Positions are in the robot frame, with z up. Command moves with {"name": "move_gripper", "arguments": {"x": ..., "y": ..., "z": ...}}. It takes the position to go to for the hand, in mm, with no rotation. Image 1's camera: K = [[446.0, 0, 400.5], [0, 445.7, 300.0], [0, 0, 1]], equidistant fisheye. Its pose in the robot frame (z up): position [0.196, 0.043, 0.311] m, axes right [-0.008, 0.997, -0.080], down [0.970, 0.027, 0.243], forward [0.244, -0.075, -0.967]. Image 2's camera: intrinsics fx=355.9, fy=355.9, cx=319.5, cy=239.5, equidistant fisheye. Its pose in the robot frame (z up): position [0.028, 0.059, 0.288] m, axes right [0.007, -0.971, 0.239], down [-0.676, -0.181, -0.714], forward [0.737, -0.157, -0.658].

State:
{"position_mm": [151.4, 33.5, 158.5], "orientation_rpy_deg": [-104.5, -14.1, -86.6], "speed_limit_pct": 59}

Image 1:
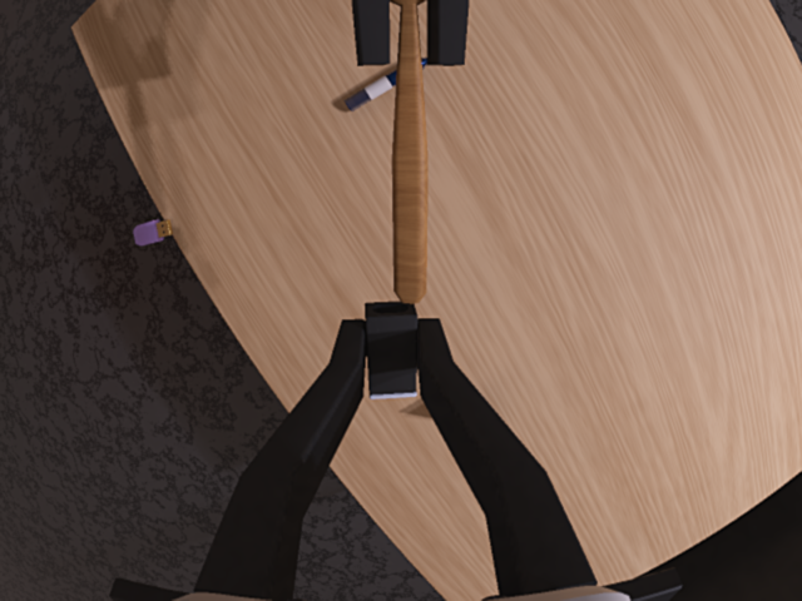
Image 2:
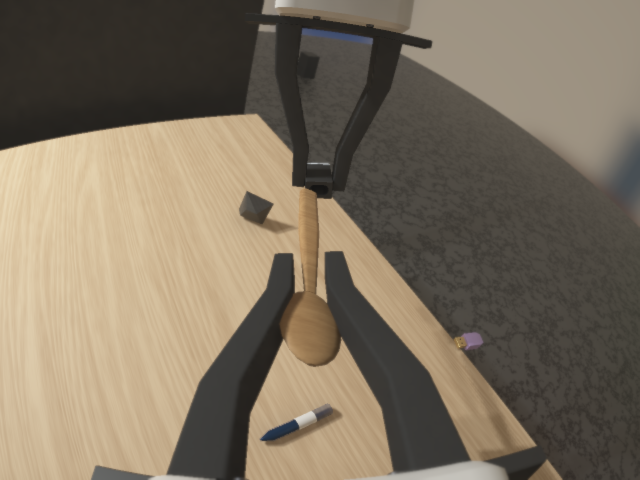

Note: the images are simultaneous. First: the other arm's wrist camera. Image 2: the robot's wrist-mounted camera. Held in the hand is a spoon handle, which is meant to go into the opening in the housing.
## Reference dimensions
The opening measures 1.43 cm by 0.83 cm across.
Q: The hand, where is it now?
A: [151.4, 33.5, 158.5]
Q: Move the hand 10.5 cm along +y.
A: {"name": "move_gripper", "arguments": {"x": 151.4, "y": 138.5, "z": 158.5}}
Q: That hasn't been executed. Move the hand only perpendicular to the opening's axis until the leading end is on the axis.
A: {"name": "move_gripper", "arguments": {"x": 151.8, "y": 26.0, "z": 160.7}}
